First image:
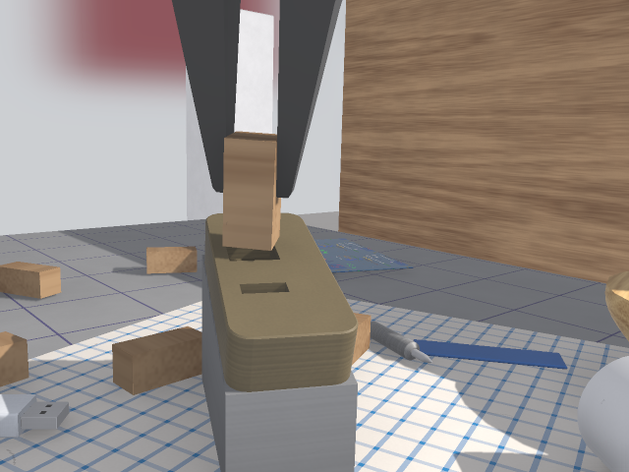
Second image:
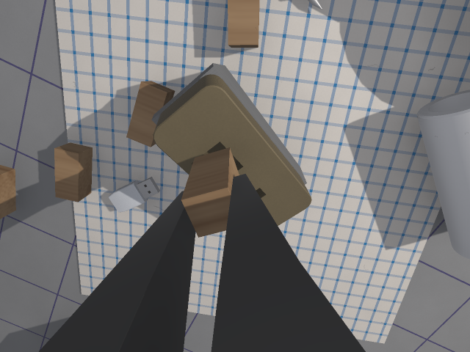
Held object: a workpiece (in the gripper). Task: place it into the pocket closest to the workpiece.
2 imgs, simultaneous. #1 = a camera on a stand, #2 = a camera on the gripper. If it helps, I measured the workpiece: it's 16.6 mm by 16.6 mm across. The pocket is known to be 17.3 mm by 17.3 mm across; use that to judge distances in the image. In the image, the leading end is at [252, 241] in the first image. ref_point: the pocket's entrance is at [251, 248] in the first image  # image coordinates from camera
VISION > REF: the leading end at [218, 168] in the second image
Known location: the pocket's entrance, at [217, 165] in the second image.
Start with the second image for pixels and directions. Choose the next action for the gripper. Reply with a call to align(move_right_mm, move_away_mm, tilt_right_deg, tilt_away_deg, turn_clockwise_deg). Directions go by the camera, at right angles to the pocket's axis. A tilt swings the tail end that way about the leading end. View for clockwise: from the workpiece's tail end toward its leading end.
align(-0.1, 0.0, 5, 6, -21)
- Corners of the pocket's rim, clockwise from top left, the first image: [223, 238], [271, 237], [280, 259], [229, 261]
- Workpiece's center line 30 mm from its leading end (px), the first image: [254, 155]
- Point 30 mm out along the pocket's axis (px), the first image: [256, 167]
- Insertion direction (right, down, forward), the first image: [-0.10, 0.90, 0.43]
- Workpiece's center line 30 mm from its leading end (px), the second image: [213, 203]
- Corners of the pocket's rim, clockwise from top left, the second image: [191, 163], [220, 141], [243, 166], [215, 186]
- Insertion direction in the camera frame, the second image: [-0.09, -0.54, 0.84]
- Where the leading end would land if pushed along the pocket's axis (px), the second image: [217, 165]
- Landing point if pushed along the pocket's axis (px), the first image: [251, 248]
